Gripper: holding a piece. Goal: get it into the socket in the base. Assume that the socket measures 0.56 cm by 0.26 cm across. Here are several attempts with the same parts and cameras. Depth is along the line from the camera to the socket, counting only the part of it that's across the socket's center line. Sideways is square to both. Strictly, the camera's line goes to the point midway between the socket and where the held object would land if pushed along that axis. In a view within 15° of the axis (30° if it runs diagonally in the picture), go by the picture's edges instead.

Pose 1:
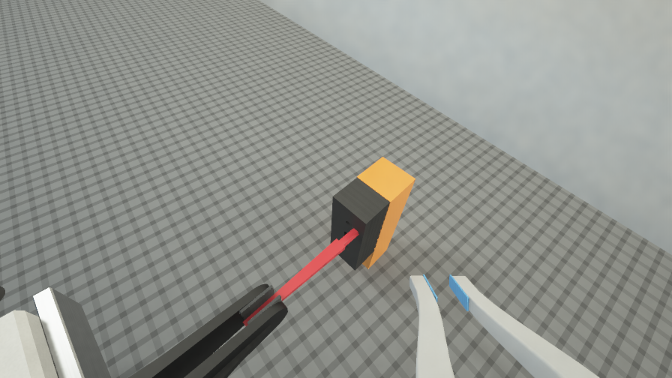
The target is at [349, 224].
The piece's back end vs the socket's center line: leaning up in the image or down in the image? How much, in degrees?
up, 1°
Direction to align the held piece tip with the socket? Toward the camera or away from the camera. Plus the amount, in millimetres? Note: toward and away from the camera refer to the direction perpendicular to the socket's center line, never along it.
away, 1 mm

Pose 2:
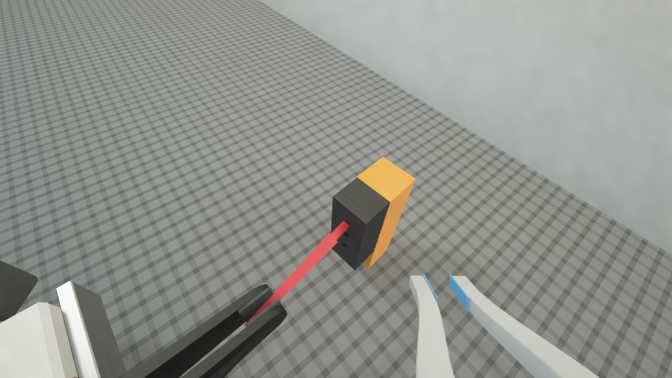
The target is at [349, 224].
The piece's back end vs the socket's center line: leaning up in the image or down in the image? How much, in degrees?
down, 5°
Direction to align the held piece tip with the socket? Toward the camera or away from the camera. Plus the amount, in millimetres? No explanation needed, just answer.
toward, 2 mm

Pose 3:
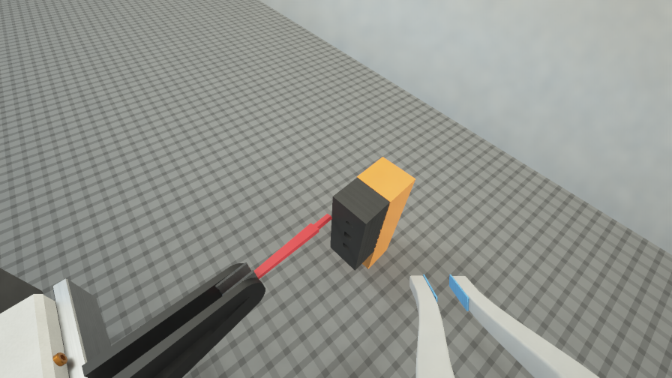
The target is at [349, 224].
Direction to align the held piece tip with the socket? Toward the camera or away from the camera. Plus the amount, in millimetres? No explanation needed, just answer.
toward, 11 mm

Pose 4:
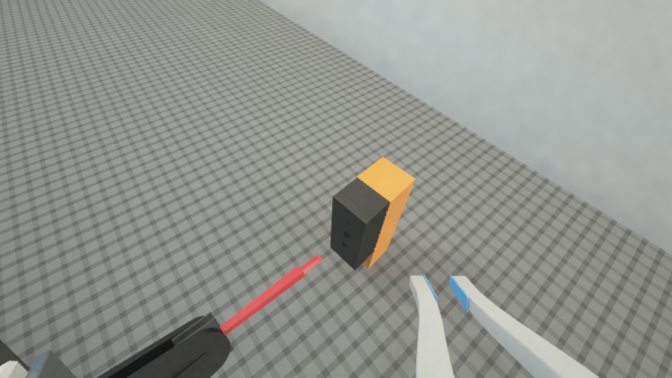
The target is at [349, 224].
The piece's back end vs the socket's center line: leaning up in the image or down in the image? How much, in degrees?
up, 4°

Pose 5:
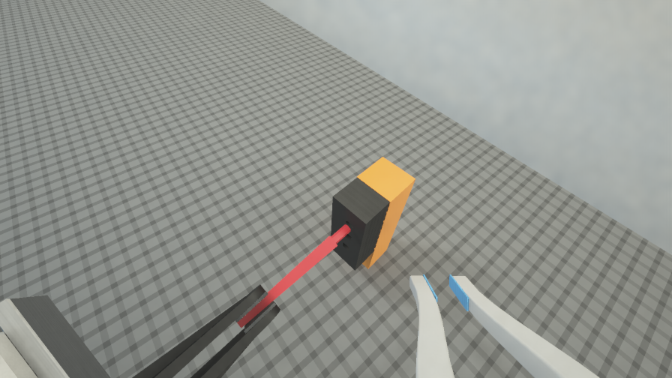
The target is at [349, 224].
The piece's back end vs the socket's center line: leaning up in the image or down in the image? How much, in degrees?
0°
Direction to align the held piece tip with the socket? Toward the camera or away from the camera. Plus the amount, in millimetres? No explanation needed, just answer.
0 mm

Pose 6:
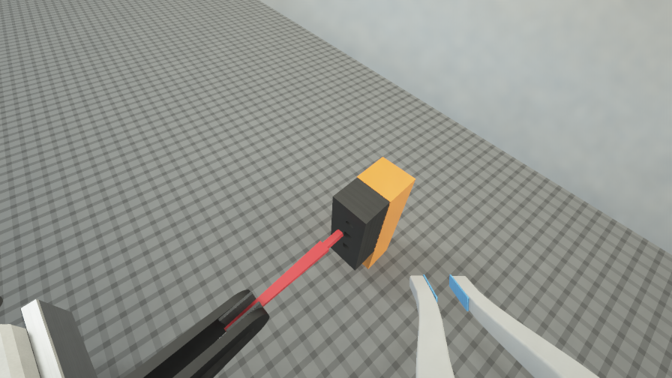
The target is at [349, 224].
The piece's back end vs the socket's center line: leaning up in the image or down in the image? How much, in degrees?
0°
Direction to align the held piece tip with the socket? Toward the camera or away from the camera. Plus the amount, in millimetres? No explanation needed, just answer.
0 mm

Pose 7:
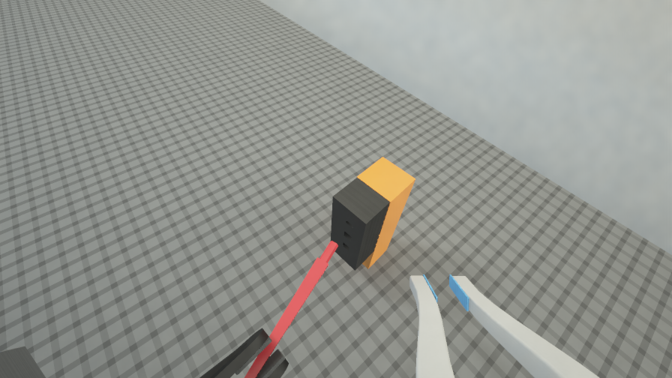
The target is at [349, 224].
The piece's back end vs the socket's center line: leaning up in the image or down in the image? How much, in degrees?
down, 15°
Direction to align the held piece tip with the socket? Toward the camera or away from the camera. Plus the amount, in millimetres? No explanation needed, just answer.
away, 1 mm

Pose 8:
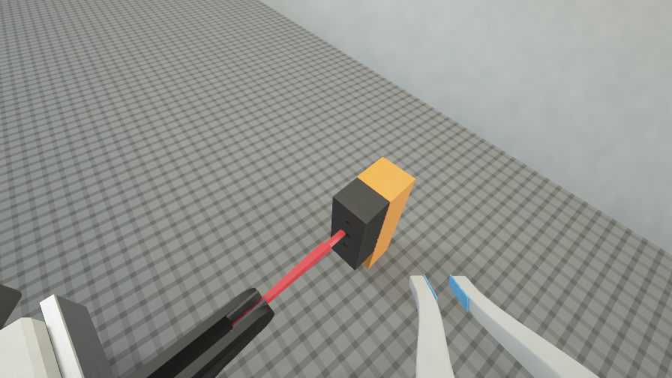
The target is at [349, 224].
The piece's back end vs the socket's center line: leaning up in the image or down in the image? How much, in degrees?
0°
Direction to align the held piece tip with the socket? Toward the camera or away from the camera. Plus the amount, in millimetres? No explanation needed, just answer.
toward, 4 mm
